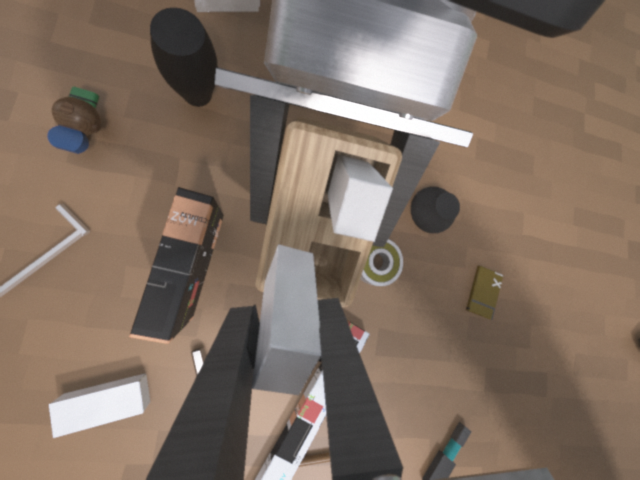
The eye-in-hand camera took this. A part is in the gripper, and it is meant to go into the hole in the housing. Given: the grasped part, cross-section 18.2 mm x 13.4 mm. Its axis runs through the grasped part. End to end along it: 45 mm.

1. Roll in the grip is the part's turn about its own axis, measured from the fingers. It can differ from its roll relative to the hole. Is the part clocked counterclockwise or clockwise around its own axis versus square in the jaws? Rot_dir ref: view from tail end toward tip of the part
clockwise
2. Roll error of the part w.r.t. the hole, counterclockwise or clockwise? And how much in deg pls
clockwise, 6°
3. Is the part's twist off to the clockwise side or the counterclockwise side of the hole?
clockwise
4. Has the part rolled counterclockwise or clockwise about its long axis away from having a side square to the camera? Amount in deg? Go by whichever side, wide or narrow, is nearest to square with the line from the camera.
clockwise, 16°
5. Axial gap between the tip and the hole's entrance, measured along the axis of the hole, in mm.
8.8 mm
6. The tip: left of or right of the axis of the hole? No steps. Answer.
left
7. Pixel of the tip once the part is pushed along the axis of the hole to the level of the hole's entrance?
[290, 256]
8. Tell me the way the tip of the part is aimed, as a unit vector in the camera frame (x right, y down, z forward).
[-0.09, -0.51, 0.85]
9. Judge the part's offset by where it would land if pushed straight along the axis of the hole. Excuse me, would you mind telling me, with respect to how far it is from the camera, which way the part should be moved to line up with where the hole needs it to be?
Farther from the camera
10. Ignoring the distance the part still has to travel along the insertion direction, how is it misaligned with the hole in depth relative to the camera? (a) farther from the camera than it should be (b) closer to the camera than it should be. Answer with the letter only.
b
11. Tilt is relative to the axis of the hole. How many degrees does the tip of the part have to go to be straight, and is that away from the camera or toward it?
8°, away from the camera
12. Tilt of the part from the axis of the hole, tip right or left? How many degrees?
left, 3°
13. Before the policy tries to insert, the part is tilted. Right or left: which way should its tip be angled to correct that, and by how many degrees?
Right, 3 degrees
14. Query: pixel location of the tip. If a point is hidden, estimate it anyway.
[288, 267]
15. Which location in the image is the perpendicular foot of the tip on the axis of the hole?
[329, 284]
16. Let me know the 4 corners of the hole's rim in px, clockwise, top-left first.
[311, 241], [361, 252], [344, 302], [297, 293]
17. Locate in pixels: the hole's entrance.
[328, 273]
